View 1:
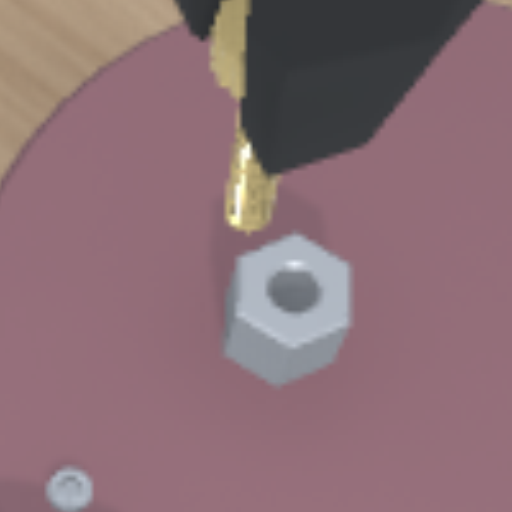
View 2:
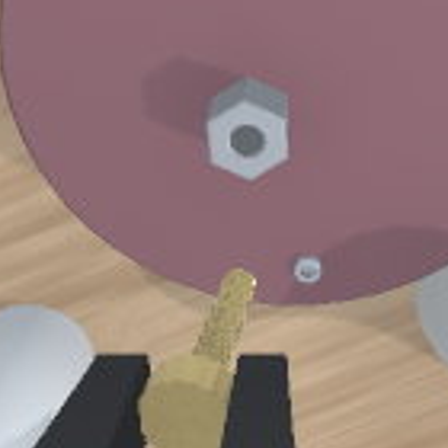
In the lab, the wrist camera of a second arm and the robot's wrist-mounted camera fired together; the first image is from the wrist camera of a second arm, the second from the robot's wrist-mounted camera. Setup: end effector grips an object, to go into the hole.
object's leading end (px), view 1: (247,214)
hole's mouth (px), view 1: (294,287)
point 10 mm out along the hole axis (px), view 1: (315,232)
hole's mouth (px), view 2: (246,142)
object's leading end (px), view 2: (240,283)
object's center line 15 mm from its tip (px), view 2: (204,373)
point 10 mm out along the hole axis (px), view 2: (241,180)
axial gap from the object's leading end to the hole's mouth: 19.0 mm
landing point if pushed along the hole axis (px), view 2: (251,196)
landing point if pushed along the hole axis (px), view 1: (214,321)
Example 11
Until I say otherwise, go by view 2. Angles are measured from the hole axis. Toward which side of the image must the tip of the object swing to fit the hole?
Left
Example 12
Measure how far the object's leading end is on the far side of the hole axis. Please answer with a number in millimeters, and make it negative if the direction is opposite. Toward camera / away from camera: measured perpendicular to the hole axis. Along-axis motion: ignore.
8.2
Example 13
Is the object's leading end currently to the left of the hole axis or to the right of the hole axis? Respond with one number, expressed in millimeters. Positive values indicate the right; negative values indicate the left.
1.6
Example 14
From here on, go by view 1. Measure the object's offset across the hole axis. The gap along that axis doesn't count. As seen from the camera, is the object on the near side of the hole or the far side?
near
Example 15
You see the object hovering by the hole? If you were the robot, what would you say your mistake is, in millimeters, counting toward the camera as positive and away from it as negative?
+5.8 mm
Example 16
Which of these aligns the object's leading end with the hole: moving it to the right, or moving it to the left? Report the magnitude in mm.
6.0 mm right
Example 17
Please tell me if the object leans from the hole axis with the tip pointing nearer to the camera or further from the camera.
nearer
